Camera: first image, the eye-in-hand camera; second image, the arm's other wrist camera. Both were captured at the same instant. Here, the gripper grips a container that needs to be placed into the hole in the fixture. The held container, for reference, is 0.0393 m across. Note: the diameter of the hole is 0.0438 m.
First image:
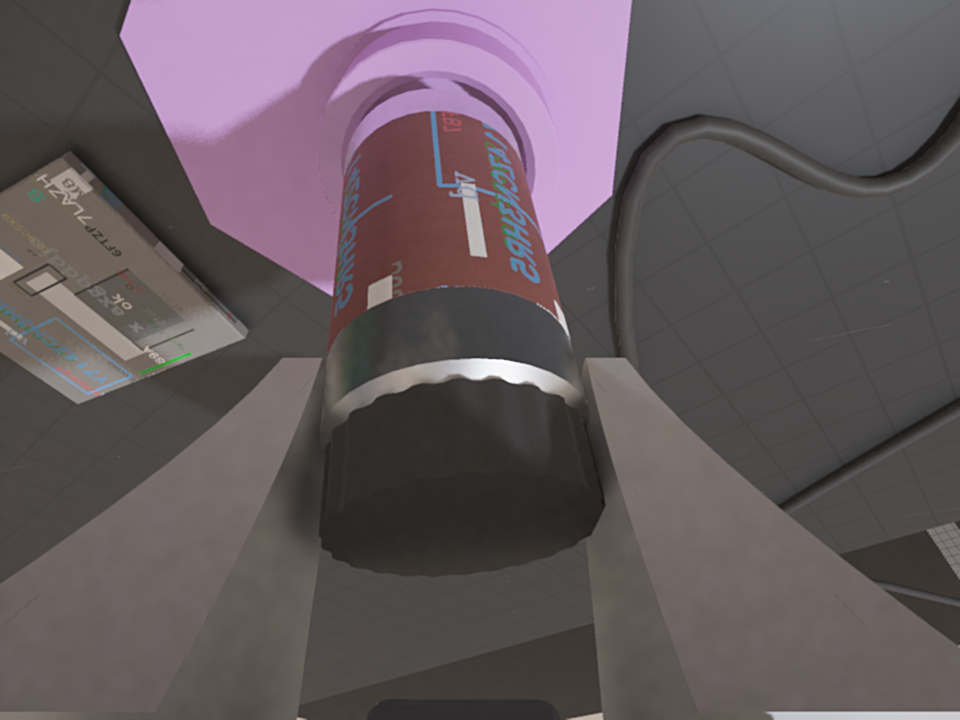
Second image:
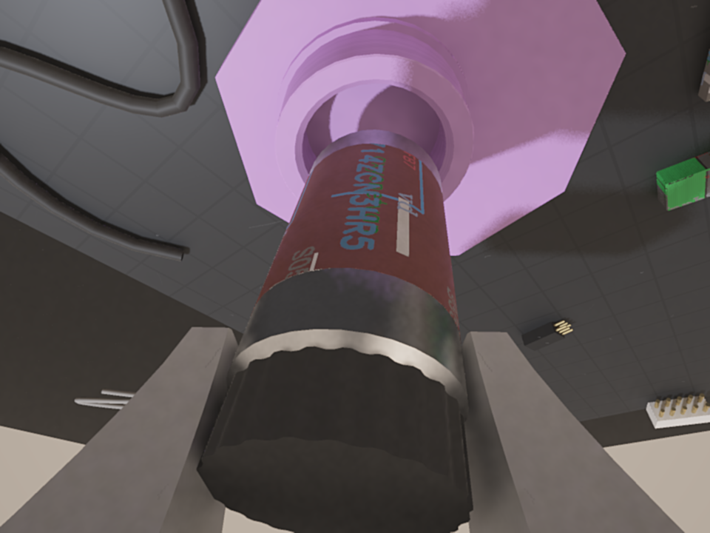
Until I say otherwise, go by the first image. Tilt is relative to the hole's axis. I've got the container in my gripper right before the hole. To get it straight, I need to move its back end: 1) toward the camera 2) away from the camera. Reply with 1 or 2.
1

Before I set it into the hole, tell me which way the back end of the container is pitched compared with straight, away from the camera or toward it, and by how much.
Away from the camera by 7°

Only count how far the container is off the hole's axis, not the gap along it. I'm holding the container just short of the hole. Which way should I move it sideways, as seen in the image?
Right.

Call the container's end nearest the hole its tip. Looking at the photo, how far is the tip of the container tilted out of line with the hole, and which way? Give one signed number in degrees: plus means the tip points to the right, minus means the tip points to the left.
-7°

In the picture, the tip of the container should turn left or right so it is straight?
right

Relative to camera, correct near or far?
Far
